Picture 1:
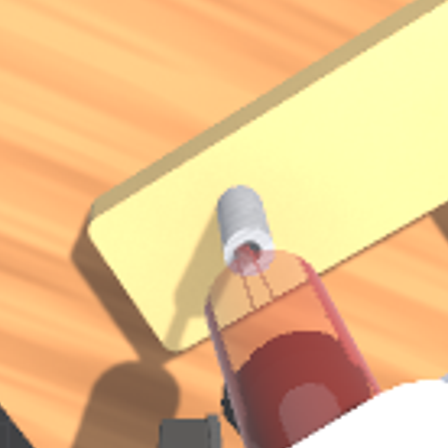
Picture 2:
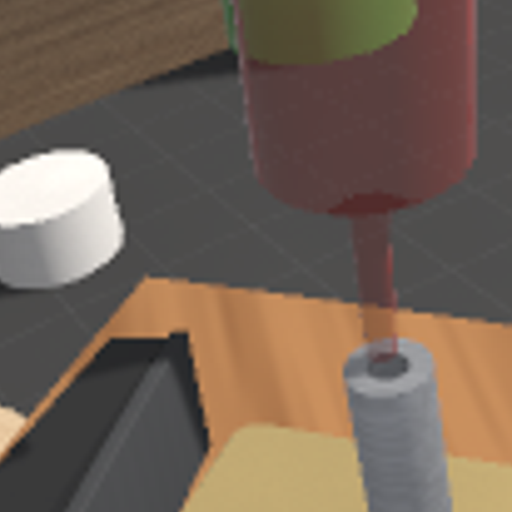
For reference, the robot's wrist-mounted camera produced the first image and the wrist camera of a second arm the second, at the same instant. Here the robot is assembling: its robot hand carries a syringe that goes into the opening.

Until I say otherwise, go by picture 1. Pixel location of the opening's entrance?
(249, 252)

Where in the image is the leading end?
(242, 252)

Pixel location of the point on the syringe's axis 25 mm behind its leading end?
(268, 314)

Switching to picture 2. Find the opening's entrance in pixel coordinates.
(388, 366)

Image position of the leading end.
(381, 353)

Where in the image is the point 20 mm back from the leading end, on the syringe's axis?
(366, 175)

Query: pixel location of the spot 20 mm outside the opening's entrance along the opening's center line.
(362, 181)

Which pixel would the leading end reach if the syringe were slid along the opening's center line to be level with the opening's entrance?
(382, 359)

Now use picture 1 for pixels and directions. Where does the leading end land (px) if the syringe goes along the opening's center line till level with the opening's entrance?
(242, 251)

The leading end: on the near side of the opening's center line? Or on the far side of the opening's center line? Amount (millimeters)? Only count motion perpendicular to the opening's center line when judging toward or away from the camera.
Near side, 1 mm

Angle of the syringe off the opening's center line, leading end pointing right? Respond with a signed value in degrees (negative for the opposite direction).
-4.4

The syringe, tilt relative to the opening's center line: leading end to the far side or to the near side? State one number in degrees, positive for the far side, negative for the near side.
-1.3

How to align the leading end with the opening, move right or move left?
Right

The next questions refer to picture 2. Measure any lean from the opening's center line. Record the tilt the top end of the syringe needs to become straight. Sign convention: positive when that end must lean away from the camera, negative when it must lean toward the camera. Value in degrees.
4.1°

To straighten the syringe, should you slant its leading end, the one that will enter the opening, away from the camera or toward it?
toward

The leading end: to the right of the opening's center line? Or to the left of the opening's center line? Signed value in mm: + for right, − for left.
0

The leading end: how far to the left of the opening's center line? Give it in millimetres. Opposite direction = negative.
0
